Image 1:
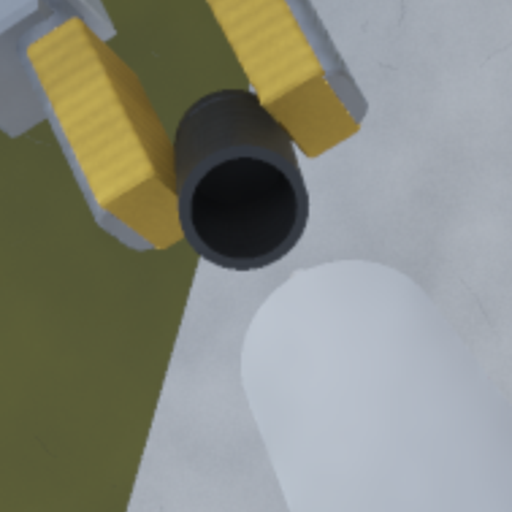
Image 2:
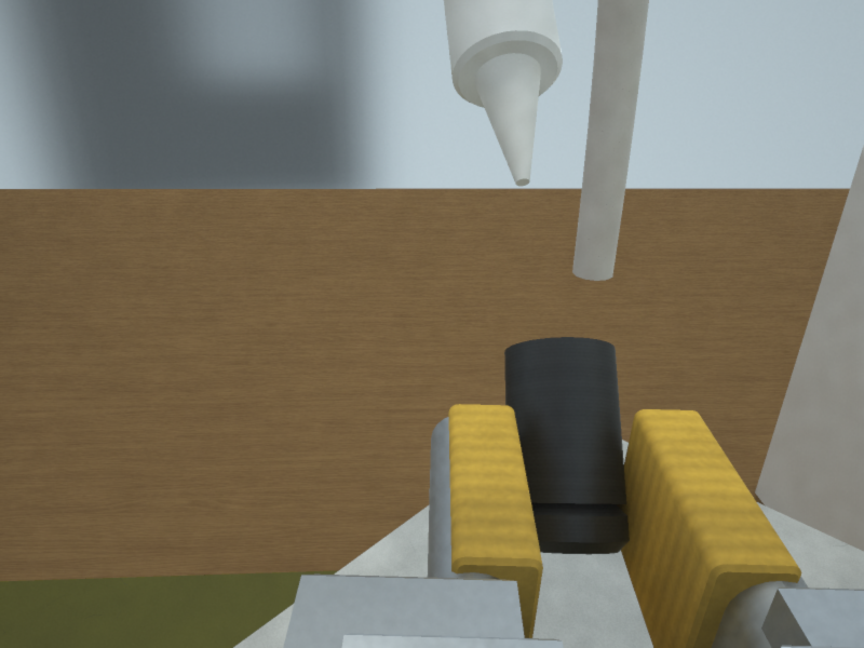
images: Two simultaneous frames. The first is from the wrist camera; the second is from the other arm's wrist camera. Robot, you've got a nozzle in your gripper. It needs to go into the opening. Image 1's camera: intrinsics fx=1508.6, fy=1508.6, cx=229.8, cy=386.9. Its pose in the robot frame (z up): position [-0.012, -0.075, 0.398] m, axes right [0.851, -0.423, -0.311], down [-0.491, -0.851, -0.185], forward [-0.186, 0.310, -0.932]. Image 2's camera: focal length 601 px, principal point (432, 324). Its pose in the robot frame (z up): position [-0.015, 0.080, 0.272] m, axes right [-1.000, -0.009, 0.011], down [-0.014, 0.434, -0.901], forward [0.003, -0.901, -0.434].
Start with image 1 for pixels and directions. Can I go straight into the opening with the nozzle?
Not yet. Tilt the nozzle's back end 5.5° left, pivoting on its leading end. Move the nozzle 4.4 mm left and 1.0 mm away from the camera. Then guide it straight in.
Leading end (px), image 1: (299, 279)
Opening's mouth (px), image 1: (243, 209)
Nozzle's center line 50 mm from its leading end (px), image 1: (423, 502)
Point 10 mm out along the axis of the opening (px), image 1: (249, 237)
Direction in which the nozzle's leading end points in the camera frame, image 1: [-0.14, -0.40, 0.91]
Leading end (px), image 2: (522, 182)
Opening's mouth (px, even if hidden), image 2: (558, 351)
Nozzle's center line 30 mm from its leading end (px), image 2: (501, 34)
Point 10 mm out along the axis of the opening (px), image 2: (555, 288)
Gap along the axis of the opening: 28.5 mm
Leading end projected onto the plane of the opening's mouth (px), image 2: (528, 351)
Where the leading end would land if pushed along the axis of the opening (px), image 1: (277, 193)
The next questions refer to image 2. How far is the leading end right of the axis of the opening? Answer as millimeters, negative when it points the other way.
-4.5
